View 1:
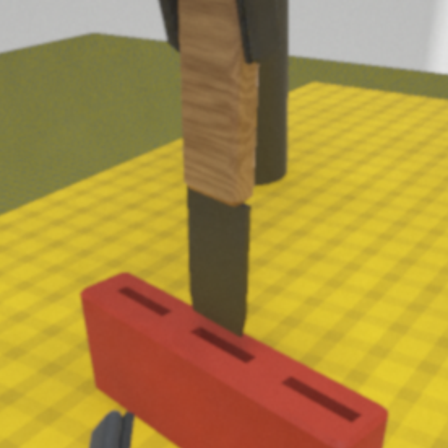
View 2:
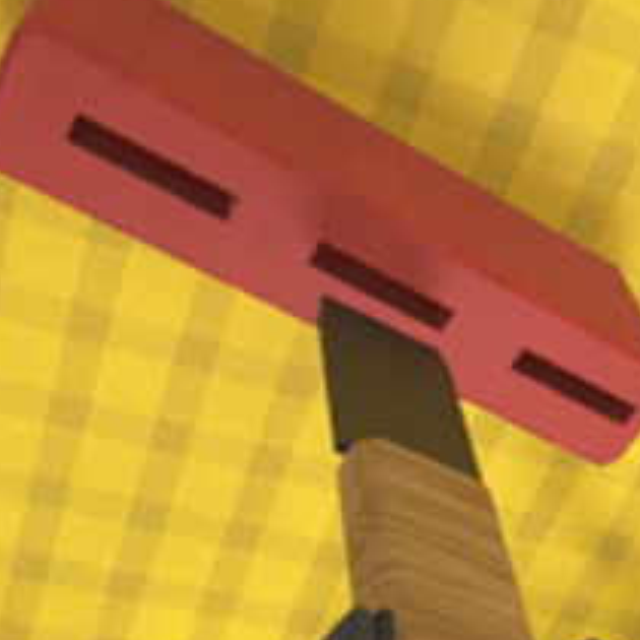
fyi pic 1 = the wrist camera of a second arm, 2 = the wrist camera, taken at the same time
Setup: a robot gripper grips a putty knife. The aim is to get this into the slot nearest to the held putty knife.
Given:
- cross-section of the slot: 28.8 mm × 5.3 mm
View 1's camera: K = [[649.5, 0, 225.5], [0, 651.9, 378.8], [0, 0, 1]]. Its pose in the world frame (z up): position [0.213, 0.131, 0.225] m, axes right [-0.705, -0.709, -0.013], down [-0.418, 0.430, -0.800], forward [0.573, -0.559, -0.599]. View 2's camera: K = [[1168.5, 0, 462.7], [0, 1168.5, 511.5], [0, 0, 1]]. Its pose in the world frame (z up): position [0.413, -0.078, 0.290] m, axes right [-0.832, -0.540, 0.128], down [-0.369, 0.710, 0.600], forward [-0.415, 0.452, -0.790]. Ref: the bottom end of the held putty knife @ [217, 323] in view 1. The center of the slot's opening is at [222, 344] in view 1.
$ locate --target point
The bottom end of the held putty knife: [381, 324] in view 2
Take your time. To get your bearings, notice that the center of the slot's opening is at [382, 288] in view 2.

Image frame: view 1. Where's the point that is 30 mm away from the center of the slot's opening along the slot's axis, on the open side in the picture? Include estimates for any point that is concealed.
[220, 267]

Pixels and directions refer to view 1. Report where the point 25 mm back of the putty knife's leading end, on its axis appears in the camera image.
[217, 257]

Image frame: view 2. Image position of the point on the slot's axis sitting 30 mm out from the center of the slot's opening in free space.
[396, 371]

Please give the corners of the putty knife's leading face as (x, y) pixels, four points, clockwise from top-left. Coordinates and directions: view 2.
[324, 293], [438, 348], [435, 353], [320, 298]

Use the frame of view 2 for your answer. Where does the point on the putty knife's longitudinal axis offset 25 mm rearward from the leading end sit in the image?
[397, 400]

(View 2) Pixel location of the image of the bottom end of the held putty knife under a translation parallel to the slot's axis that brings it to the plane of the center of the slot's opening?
[377, 298]

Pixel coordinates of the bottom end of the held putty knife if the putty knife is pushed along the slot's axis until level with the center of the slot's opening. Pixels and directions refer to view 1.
[217, 347]

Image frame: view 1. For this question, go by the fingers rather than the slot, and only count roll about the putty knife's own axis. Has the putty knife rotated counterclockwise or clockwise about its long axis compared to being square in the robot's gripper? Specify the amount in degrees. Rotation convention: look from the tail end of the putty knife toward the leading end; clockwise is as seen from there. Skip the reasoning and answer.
0.0°

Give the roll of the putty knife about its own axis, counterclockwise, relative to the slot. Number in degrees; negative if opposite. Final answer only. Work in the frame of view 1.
0.0

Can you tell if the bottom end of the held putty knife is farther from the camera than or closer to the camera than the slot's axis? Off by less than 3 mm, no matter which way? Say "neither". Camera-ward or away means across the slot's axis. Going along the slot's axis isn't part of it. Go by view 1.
neither

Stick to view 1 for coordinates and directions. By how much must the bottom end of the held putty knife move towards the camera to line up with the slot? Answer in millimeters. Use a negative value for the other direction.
-2

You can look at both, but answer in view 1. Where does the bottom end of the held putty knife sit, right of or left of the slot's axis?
Left

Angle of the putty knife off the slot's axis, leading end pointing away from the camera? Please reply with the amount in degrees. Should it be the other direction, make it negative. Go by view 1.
+1.5

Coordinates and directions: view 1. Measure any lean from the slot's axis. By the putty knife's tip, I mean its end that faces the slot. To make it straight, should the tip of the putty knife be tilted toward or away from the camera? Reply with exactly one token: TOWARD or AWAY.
TOWARD

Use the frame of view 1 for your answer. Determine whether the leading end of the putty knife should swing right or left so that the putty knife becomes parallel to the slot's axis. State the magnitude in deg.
1.5° right

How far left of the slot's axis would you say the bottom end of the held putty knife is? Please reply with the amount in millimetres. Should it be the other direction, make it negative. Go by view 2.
+1

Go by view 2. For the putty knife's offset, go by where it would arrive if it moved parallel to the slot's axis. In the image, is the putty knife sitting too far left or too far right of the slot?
Left
